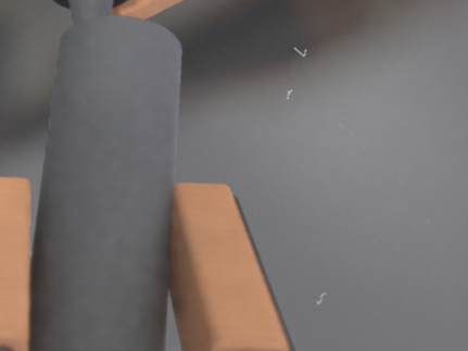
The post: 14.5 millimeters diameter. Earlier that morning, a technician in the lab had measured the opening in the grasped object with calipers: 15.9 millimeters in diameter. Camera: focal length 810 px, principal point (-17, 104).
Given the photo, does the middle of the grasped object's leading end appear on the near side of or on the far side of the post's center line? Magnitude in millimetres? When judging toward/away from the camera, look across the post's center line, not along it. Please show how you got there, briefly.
Leading end at (119, 47), post at (91, 44)
Gap along the axis ≈ 1.2 mm
Pushed straight on, it lands at (119, 39)
Its miss has a component of 3.9 px to the near side
Scale that way ≈ 2.99 px/mm
Offset = 3.9 / 2.99 = 1.3 mm
Answer: 1.3 mm to the near side

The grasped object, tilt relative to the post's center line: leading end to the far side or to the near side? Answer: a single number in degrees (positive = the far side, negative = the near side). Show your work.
If it were straight, the grasped object would be seen about 64° from end-on
It's seen about 59° from end-on
Its back end leans 64 - 59 = 5° to the near side, so its leading end points to the far side
Answer: 5

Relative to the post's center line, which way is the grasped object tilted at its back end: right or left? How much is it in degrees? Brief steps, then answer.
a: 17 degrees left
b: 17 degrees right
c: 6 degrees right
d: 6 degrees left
Leading end at (119, 47)
30 mm back along its center line: (101, 242)
If it were straight, that would be at (123, 248)
The difference has a component of 22.5 px left
At about 7.62 px/mm, that's 22.5 / 7.62 = 3.0 mm
Its back end leans asin(3.0 / 30) = 6° that way, so its leading end points right
Answer: d
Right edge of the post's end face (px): (105, 43)
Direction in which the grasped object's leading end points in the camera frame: [0.15, -0.89, 0.43]
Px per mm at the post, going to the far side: 2.9
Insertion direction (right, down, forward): [0.04, -0.93, 0.37]
